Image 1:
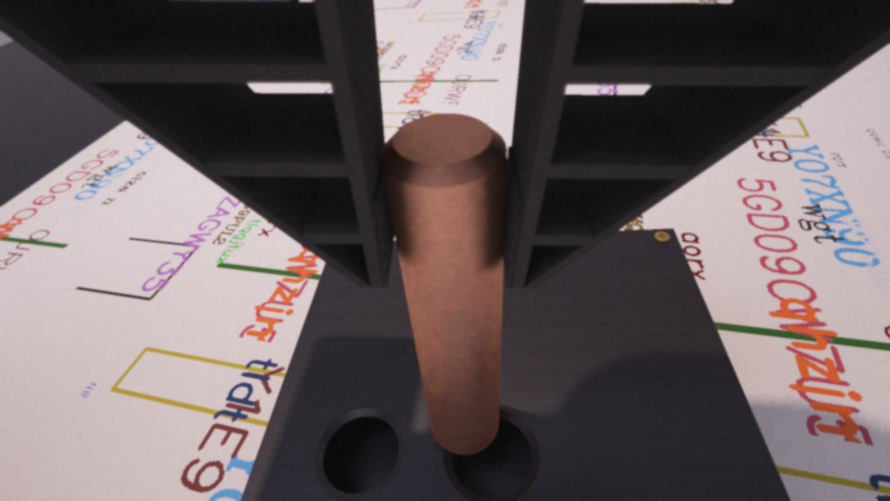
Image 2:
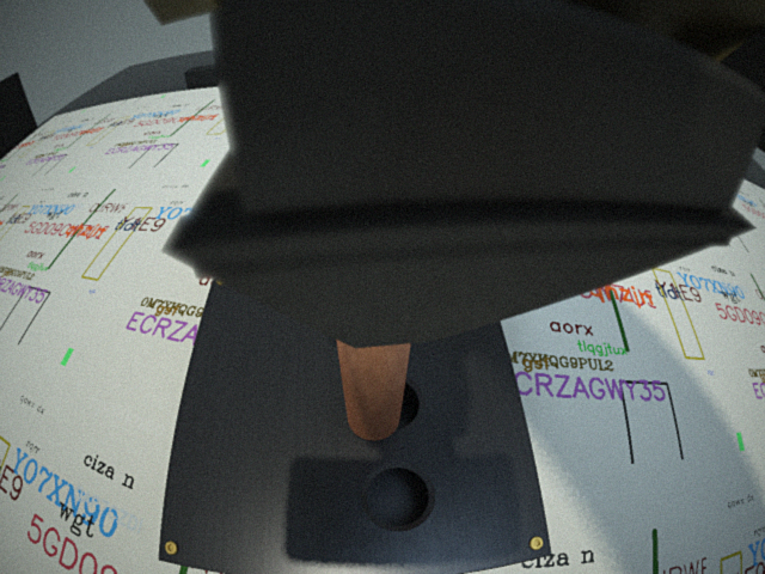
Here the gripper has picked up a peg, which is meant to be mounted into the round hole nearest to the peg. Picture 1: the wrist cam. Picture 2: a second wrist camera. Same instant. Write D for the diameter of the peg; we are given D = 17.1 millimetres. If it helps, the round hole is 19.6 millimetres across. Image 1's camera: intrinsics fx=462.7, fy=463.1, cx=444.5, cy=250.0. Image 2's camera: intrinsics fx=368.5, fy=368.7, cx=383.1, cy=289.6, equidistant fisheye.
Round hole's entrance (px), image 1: (491, 453)
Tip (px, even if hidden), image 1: (464, 423)
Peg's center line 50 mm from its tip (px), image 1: (454, 293)
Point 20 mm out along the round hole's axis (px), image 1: (485, 414)
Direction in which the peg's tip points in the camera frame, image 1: [0.07, 0.72, 0.69]
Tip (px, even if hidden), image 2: (373, 418)
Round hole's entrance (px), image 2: (391, 402)
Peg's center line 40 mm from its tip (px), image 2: (373, 353)
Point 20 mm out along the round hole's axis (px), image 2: (395, 376)
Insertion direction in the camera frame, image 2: [-0.03, 0.65, 0.76]
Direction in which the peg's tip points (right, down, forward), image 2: [-0.02, 0.69, 0.73]
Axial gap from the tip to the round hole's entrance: 1.7 mm
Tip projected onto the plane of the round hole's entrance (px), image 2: (373, 420)
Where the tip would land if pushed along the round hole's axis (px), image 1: (465, 427)
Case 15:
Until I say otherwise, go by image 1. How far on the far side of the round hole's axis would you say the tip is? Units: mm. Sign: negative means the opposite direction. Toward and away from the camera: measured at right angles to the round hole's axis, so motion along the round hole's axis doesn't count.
7.7
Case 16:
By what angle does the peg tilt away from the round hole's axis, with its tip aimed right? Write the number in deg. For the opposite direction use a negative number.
-3
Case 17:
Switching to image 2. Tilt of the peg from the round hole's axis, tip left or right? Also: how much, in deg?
Right, 1°
